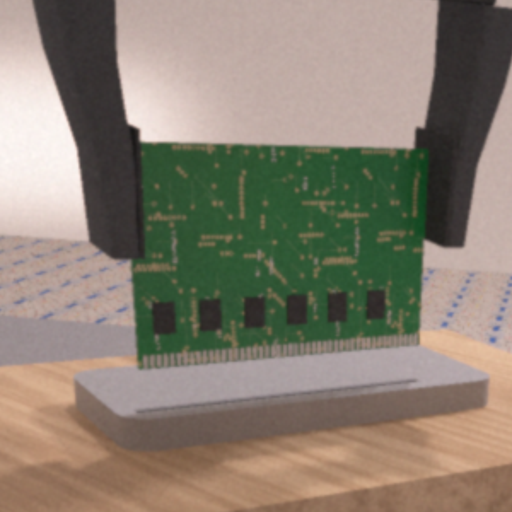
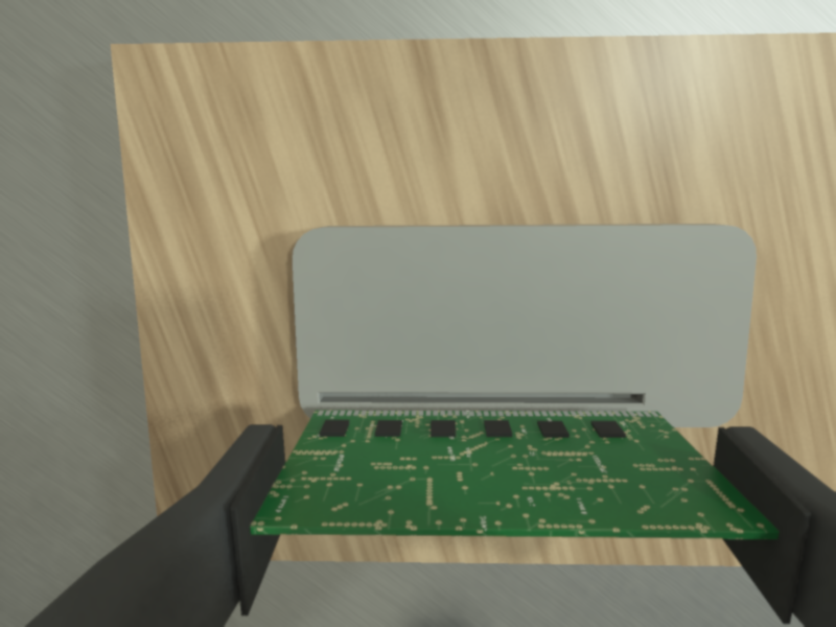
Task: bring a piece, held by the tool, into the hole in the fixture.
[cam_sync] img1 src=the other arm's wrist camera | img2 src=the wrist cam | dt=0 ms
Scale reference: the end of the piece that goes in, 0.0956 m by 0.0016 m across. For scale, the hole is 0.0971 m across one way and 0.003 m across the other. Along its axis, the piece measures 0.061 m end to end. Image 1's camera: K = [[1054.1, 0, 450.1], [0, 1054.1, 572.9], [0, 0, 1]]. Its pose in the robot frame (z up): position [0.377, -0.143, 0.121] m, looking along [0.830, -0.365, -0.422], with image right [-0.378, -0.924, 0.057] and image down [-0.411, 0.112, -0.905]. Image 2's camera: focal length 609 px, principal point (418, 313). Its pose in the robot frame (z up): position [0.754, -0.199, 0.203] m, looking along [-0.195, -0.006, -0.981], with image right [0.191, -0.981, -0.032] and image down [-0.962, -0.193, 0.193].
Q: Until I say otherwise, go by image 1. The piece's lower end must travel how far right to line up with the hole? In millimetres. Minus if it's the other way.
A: -0.5
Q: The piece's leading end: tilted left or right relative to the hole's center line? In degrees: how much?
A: 0 degrees
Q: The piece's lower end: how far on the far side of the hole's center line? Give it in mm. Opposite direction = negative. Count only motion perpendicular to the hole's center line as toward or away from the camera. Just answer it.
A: 0.2
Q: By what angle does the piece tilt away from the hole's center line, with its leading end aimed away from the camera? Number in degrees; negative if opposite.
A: 0
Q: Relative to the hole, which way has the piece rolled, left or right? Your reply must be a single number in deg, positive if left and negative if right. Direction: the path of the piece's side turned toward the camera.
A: 0
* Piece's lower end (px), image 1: (288, 356)
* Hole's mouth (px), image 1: (287, 394)
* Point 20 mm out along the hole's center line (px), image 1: (286, 331)
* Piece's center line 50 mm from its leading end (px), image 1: (288, 187)
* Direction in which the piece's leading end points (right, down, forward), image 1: [-0.06, 0.90, 0.42]
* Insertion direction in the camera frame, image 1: [-0.06, 0.90, 0.42]
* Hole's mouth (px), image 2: (479, 398)
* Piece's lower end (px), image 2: (484, 413)
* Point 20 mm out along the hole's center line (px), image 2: (484, 423)
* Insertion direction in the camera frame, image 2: [0.03, -0.19, 0.98]
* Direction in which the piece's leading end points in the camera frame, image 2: [0.03, -0.19, 0.98]
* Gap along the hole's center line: 12.2 mm
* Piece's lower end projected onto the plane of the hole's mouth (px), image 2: (481, 398)
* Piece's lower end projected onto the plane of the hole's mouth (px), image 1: (289, 394)
